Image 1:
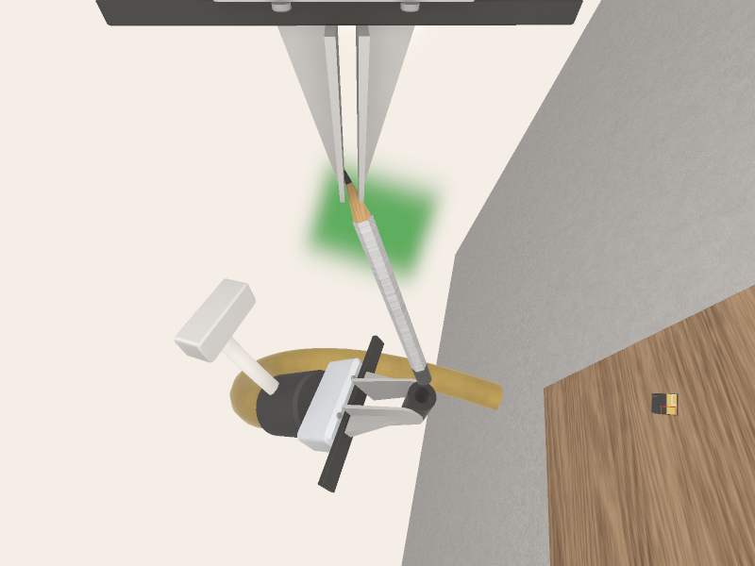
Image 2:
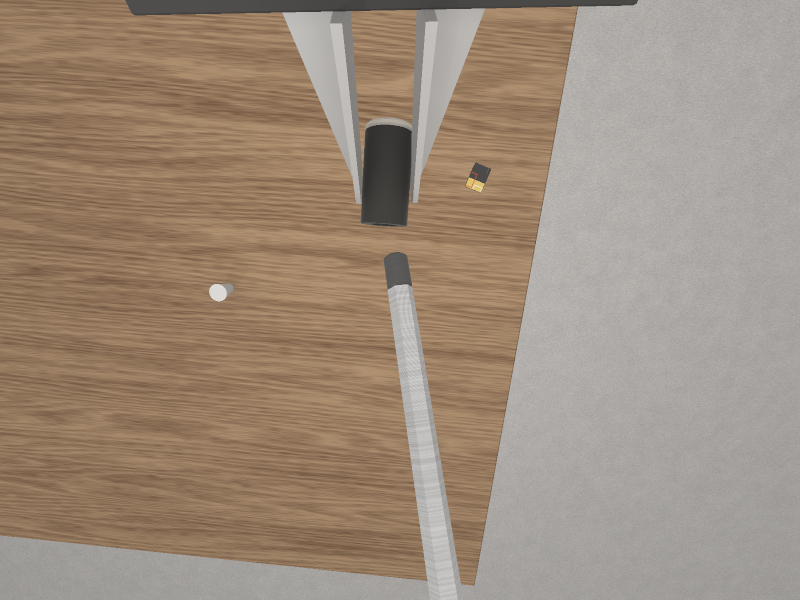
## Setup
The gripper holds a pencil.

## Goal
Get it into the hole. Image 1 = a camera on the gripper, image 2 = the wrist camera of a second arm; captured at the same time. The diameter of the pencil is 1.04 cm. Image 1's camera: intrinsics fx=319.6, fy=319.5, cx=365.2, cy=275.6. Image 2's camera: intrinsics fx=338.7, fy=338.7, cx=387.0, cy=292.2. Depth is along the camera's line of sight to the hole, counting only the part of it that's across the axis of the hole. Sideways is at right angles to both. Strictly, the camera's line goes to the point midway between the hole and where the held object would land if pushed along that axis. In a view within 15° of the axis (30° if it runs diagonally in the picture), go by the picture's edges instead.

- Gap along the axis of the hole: 13.1 mm
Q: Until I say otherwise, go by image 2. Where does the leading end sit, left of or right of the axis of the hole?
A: Right
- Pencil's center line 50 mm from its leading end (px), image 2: (413, 375)
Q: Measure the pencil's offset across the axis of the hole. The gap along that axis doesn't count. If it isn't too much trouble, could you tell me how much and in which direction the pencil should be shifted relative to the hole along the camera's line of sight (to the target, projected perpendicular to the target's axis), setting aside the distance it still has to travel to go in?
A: 2.0 mm away from the camera
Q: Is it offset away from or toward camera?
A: Toward
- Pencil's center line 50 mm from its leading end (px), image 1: (404, 327)
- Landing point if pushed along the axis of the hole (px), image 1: (421, 386)
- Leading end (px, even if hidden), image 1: (424, 379)
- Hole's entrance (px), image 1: (422, 395)
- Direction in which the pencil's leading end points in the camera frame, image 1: [0.34, 0.80, 0.50]
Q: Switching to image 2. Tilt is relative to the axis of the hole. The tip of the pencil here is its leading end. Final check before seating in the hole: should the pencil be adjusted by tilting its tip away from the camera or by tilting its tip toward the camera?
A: It should be adjusted by tilting its tip 27° toward the camera.
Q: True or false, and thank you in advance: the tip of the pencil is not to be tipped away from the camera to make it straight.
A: True
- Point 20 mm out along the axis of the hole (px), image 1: (427, 385)
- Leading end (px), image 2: (395, 256)
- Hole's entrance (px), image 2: (383, 224)
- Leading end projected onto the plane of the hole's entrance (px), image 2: (397, 225)
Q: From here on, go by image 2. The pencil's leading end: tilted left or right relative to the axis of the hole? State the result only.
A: Left
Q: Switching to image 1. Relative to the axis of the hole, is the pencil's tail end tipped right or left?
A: Left
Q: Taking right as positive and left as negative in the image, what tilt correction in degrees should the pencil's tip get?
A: -29°
